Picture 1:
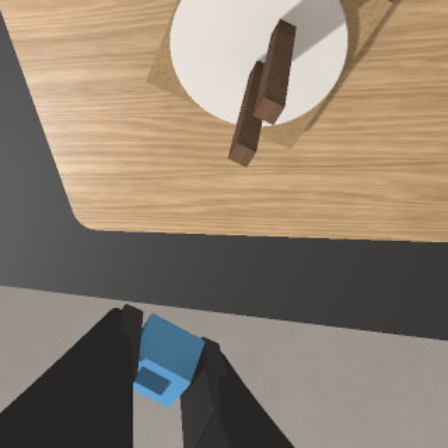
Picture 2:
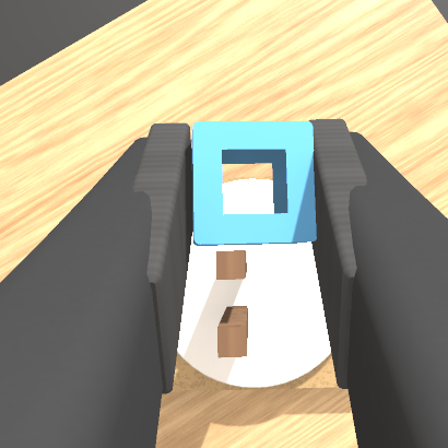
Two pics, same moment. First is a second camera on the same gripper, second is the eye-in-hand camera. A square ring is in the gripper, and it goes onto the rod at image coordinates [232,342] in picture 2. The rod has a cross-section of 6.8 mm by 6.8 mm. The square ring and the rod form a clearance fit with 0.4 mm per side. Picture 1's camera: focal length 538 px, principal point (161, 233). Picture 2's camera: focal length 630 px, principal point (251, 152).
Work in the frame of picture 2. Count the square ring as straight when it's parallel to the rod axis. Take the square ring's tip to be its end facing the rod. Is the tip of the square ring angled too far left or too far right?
Too far left

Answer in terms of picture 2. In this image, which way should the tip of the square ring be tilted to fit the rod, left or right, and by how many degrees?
Right, 6 degrees

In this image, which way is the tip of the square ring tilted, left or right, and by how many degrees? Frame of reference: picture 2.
Left, 6 degrees

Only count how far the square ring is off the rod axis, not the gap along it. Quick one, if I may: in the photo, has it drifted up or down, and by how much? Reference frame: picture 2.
Up, 28.9 mm

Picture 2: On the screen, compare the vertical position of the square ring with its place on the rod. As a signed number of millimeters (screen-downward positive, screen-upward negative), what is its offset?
-28.9 mm

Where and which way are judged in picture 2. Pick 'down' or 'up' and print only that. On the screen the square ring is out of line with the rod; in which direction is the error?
up

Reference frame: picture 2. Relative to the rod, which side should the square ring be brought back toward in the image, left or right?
Left
